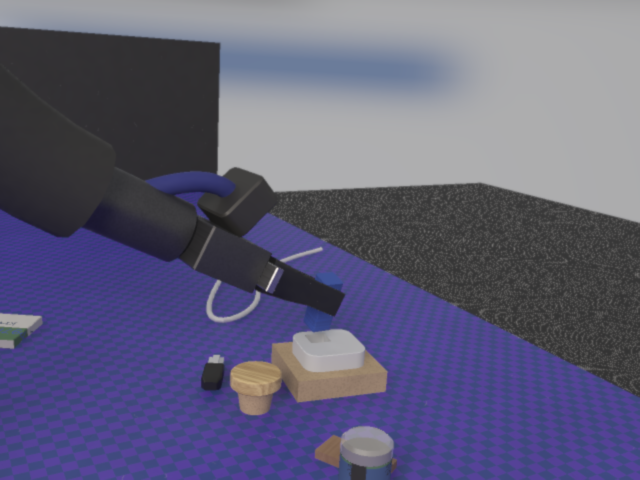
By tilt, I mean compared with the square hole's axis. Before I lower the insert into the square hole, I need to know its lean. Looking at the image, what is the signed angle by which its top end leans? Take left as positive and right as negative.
-11°
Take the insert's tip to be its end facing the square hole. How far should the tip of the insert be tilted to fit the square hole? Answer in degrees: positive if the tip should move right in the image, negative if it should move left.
+11°
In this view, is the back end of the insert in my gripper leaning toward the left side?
No
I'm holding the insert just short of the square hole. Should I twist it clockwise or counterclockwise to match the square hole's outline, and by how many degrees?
Clockwise, 12 degrees.
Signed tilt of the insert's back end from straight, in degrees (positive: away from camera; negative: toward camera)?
-12°
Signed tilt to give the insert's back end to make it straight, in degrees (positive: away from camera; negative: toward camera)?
+12°
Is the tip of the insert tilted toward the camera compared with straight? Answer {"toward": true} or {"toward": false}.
{"toward": false}
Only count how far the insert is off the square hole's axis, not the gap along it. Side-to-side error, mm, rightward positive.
-2.0 mm
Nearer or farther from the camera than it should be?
farther
